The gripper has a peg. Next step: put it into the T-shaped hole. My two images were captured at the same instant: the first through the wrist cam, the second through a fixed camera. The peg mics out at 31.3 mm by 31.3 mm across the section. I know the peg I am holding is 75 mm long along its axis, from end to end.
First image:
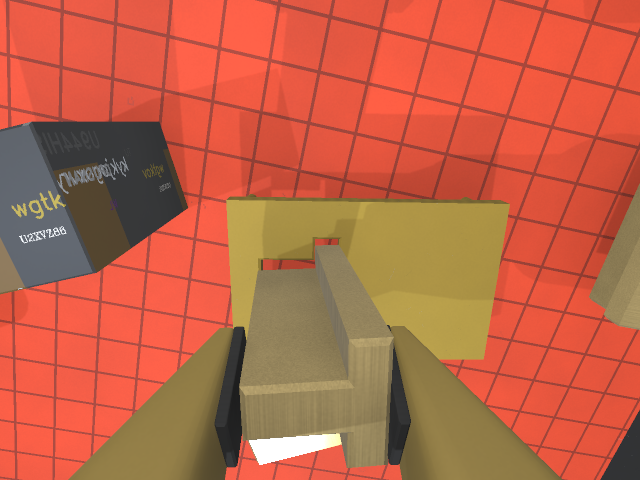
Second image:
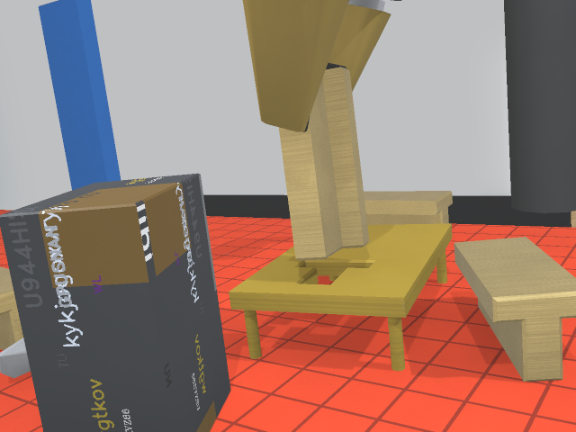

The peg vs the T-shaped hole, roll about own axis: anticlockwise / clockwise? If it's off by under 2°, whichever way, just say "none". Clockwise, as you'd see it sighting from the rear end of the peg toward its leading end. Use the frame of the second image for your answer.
none

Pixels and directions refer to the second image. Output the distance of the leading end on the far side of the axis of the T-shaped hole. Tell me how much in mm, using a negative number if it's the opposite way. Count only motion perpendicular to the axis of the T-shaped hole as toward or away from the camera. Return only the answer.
0.0

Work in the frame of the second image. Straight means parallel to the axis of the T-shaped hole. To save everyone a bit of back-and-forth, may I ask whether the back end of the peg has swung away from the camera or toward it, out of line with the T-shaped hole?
Away

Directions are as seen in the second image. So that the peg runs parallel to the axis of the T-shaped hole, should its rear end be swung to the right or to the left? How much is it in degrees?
Right, 1°
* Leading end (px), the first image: (298, 283)
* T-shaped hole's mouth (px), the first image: (299, 276)
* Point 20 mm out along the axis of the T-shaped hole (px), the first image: (297, 297)
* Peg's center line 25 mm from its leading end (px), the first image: (302, 310)
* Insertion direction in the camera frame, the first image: [-0.01, -0.30, 0.95]
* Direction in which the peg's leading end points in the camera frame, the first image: [-0.10, -0.25, 0.96]
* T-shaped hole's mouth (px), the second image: (326, 271)
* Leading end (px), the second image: (323, 252)
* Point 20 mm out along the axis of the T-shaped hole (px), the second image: (321, 225)
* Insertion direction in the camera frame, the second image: [0.11, 0.97, 0.20]
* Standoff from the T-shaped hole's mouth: 8.1 mm
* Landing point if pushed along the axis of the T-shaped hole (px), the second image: (325, 271)
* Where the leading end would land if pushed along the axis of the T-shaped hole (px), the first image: (299, 275)

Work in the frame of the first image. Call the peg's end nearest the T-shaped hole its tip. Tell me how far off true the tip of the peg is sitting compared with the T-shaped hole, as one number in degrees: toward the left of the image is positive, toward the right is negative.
4°

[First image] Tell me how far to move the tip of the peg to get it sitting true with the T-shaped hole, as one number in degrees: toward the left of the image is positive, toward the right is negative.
-4°
